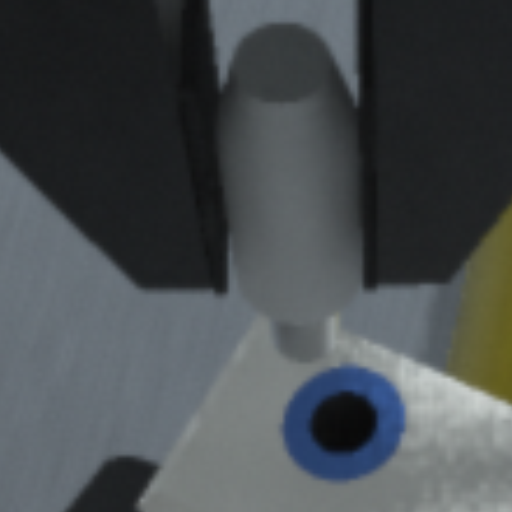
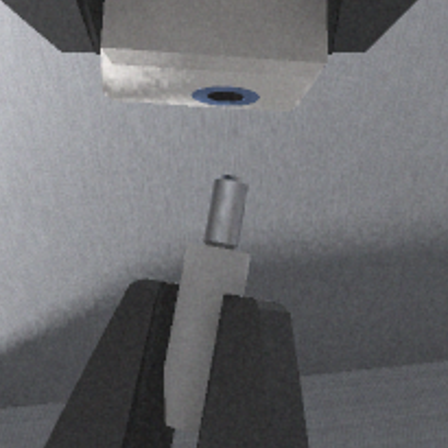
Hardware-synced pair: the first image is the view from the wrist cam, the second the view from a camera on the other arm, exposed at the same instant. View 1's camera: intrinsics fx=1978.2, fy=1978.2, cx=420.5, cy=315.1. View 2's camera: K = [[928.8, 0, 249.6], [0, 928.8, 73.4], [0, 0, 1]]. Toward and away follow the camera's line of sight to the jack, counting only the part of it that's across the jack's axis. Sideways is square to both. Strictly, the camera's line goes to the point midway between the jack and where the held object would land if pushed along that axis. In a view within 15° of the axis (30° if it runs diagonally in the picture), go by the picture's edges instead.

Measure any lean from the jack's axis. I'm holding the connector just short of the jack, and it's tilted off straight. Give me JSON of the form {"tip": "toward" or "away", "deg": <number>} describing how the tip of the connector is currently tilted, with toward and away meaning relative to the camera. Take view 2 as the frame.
{"tip": "toward", "deg": 6}
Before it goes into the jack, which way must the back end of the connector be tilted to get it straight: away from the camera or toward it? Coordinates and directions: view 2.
The back end must be tilted 6° toward the camera.
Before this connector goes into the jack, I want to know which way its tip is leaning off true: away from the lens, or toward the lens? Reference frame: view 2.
Toward the lens
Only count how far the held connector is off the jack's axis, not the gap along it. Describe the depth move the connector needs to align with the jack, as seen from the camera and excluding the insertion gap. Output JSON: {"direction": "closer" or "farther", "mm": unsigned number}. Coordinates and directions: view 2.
{"direction": "closer", "mm": 1.7}
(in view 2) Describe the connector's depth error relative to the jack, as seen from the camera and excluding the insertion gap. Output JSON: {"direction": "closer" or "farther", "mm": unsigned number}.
{"direction": "farther", "mm": 1.7}
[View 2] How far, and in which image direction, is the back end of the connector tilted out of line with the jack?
8° to the left
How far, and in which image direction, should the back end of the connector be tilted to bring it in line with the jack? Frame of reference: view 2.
8° to the right
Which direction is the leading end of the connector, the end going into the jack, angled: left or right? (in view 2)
right
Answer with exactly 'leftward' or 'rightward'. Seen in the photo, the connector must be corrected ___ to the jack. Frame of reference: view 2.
leftward
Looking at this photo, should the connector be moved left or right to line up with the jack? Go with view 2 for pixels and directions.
It should be moved left.
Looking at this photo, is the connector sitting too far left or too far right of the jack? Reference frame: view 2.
It's sitting too far right.
